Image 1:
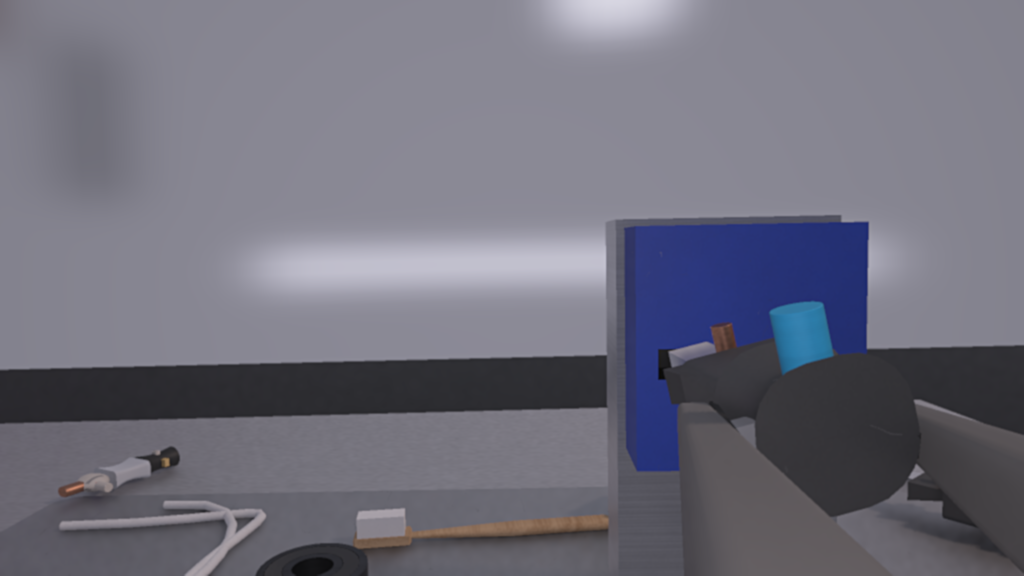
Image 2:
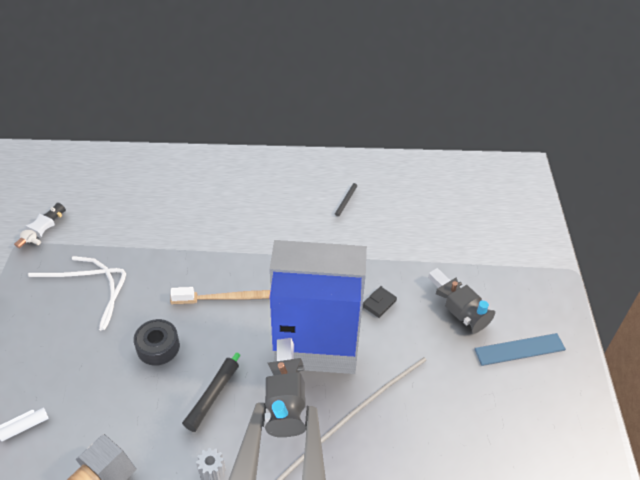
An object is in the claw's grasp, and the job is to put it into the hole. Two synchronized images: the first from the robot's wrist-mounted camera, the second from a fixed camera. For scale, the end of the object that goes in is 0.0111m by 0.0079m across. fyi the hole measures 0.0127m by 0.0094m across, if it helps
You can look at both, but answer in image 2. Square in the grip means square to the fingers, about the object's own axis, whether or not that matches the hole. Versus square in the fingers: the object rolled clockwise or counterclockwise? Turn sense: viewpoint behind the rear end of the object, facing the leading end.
Counterclockwise
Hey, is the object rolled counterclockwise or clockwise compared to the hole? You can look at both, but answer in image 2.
Counterclockwise
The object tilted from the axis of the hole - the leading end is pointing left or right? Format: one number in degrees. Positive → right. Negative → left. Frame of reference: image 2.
-6
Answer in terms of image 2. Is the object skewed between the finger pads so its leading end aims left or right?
Left
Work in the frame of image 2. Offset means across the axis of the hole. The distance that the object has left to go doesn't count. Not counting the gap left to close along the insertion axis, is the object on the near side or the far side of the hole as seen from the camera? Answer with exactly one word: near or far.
near
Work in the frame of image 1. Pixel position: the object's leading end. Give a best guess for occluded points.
[689, 360]
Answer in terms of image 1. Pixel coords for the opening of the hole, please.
[678, 364]
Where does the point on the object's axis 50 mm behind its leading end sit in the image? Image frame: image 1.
[773, 403]
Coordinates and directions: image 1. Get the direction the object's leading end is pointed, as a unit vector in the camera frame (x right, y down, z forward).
[-0.08, -0.07, 0.99]
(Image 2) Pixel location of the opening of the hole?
[287, 329]
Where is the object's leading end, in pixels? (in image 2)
[285, 341]
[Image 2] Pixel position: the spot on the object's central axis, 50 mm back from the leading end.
[285, 398]
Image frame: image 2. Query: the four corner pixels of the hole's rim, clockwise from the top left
[279, 325], [295, 326], [295, 333], [279, 331]
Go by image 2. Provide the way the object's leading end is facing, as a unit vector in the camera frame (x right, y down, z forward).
[-0.03, -0.75, 0.67]
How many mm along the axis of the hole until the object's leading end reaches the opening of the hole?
14 mm
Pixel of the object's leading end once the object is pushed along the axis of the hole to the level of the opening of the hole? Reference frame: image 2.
[287, 326]
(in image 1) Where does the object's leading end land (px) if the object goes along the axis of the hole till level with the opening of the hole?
[678, 351]
